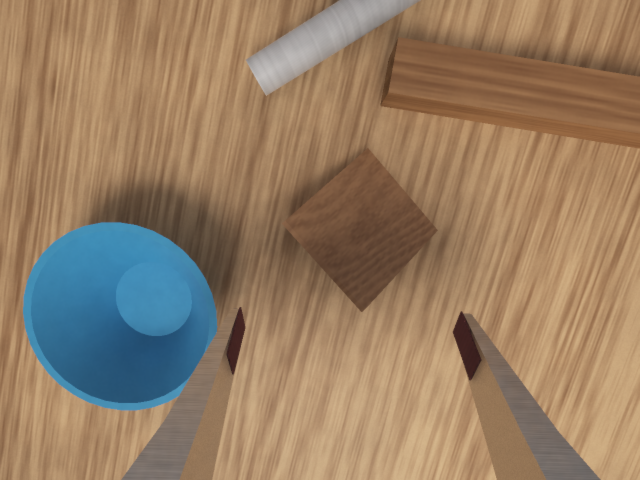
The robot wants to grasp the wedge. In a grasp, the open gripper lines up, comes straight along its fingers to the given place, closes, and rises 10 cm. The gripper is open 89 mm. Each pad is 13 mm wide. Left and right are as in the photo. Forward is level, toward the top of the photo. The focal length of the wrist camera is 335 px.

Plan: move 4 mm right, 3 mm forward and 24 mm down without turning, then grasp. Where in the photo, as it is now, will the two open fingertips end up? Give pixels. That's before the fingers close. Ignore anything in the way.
[264, 293] and [447, 297]

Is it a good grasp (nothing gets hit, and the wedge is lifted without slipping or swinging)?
No.

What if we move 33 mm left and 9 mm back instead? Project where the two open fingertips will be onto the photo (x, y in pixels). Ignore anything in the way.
[167, 336] and [376, 340]
